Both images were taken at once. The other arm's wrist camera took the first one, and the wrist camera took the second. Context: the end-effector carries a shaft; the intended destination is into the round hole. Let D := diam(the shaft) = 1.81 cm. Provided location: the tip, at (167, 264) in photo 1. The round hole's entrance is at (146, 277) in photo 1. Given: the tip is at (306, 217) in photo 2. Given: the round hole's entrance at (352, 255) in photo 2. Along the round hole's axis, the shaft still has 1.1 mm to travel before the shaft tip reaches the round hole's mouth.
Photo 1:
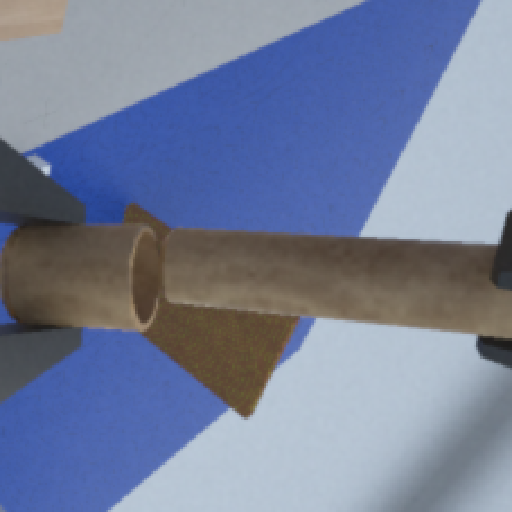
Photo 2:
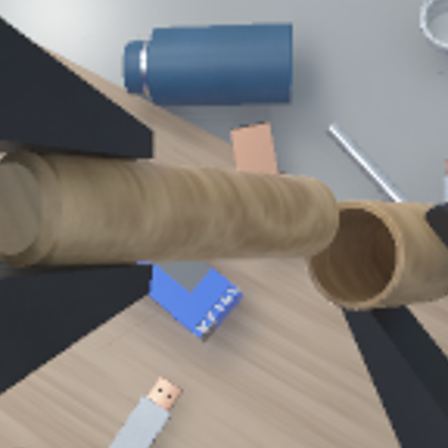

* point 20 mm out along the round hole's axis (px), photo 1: (238, 280)
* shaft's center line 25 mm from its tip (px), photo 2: (246, 215)
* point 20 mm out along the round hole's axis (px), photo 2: (301, 257)
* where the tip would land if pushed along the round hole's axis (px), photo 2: (308, 217)
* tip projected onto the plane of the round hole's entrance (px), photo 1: (163, 264)
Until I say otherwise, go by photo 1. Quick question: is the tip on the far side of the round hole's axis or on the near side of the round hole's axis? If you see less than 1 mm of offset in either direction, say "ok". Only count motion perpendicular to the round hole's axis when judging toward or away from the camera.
far side
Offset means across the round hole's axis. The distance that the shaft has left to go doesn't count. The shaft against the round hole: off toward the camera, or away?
away
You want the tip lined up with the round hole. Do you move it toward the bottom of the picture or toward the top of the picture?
down
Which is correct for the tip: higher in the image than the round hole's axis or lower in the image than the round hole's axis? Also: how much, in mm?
3 mm higher
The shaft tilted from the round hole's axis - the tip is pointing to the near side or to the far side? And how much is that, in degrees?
2° to the far side
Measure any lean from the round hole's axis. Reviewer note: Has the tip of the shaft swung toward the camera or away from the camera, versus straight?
The tip has swung 2° away from the camera.
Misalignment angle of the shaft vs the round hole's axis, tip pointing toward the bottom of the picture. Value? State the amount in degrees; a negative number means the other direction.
-3
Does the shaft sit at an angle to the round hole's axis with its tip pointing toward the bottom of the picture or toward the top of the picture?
up
